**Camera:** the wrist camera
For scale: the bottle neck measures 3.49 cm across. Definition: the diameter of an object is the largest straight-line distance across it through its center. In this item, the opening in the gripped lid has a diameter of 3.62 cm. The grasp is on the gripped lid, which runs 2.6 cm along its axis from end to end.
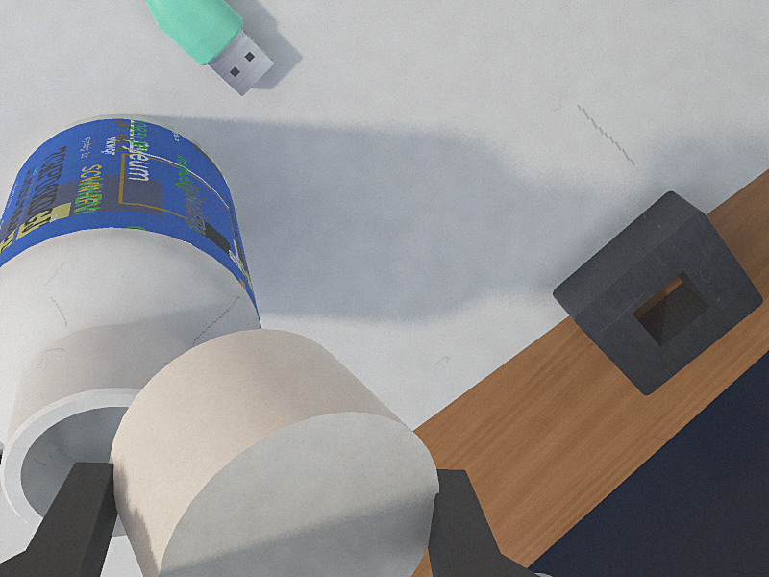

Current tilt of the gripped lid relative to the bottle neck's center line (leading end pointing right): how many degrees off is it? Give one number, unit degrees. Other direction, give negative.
-15

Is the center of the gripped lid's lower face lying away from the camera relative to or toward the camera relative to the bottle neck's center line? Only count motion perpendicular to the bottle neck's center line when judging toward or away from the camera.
toward

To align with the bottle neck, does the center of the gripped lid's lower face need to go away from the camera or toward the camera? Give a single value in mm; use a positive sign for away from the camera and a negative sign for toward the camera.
+9.6

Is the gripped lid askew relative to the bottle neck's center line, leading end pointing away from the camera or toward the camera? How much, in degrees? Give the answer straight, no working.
away, 7 degrees

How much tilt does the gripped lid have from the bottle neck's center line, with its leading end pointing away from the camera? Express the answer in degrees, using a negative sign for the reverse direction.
+7

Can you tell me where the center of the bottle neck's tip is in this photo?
(114, 474)

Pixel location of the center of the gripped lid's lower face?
(241, 445)

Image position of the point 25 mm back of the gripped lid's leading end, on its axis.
(307, 541)

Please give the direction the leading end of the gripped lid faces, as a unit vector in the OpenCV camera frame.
[-0.50, -0.36, 0.79]

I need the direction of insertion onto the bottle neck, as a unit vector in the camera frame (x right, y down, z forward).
[-0.25, -0.50, 0.83]

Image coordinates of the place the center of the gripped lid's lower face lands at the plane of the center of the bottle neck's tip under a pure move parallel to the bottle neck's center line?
(236, 418)

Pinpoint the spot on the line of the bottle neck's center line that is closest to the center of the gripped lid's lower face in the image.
(113, 504)
